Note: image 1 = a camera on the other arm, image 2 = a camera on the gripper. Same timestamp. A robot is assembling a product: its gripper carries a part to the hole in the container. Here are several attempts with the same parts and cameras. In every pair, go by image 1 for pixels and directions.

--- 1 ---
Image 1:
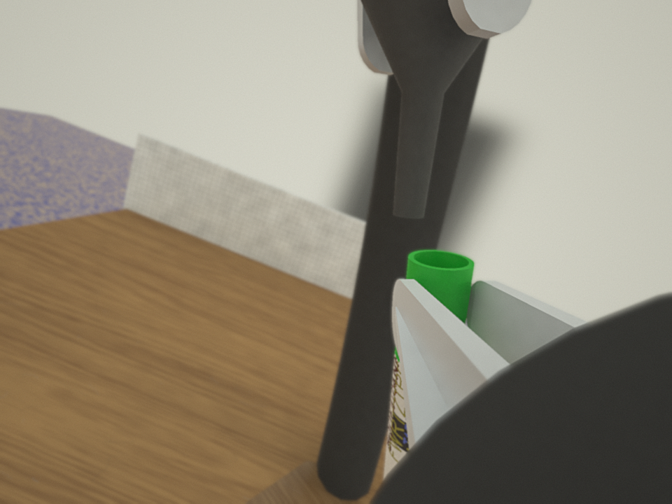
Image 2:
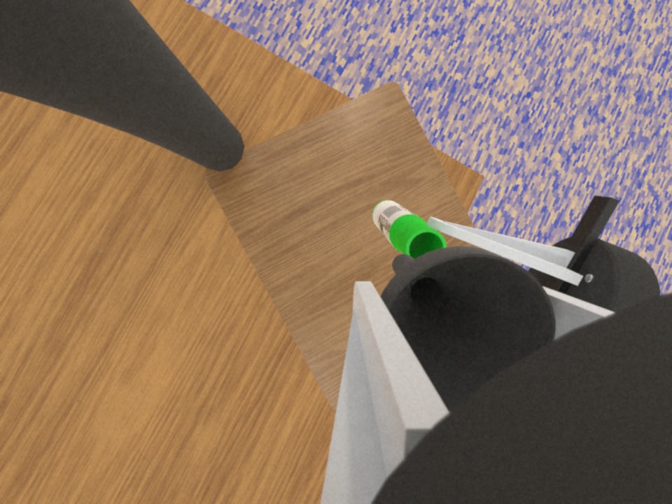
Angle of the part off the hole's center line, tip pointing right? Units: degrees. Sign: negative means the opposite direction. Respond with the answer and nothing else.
-1
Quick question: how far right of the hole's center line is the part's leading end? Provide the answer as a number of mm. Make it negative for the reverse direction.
-13.0
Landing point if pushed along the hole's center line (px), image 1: (405, 248)

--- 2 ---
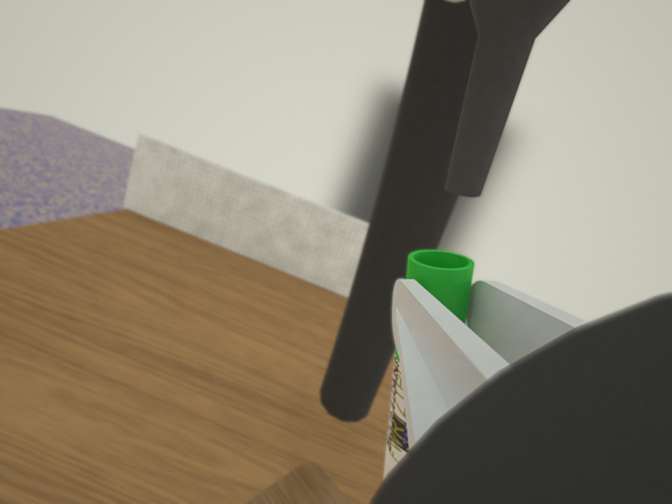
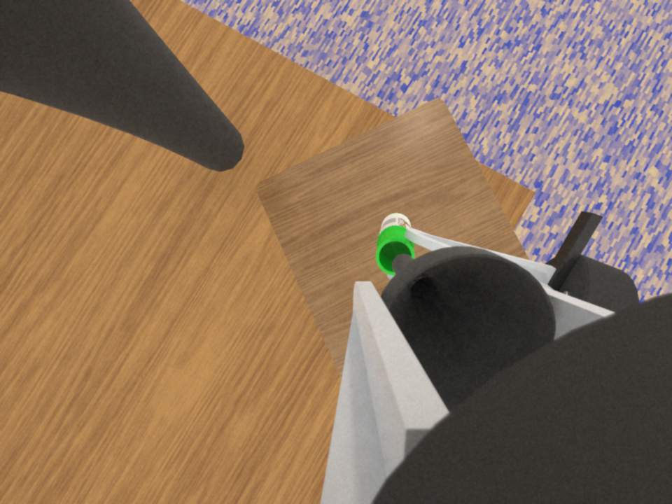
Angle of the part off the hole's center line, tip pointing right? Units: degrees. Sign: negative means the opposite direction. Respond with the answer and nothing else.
-7
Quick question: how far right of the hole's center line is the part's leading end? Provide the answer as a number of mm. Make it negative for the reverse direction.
4.2
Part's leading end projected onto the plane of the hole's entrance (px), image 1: (453, 262)

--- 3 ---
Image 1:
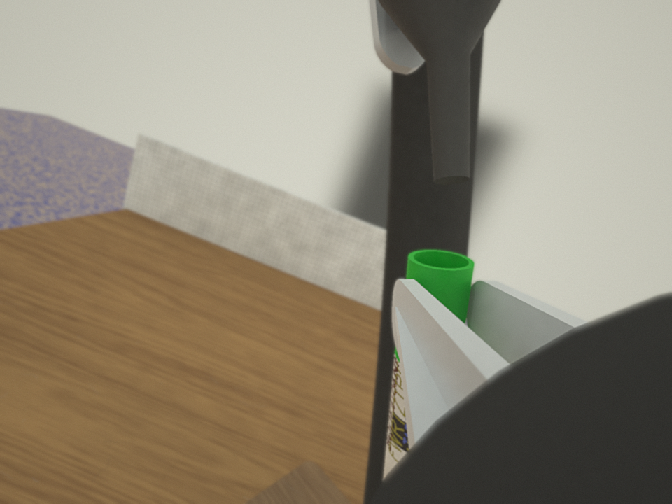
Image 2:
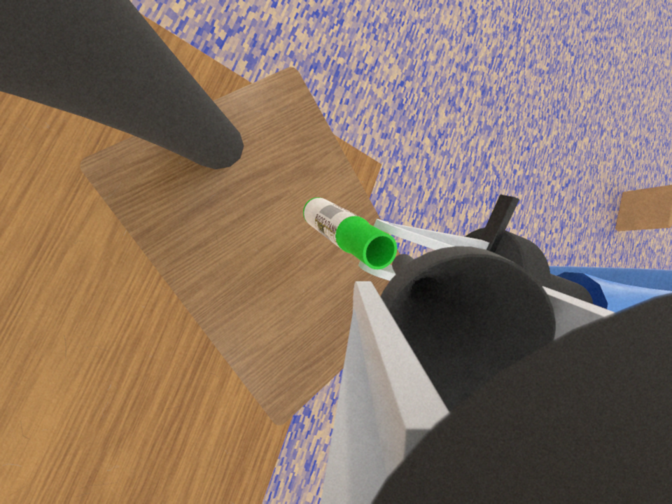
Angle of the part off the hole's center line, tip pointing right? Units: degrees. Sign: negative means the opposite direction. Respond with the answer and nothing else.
8
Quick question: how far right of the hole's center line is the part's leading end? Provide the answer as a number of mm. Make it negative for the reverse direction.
0.3
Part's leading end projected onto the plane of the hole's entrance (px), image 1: (441, 257)

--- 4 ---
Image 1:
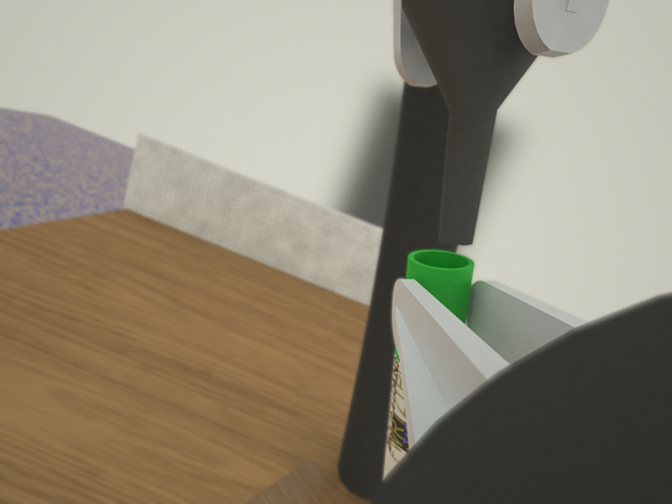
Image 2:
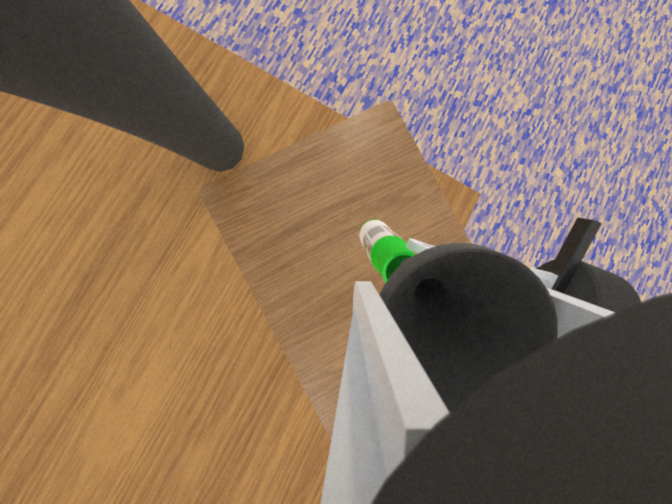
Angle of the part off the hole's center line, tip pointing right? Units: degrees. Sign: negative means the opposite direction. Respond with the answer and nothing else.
0
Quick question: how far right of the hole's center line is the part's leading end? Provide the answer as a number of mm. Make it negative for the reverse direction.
4.1
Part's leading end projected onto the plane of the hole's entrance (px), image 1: (452, 259)
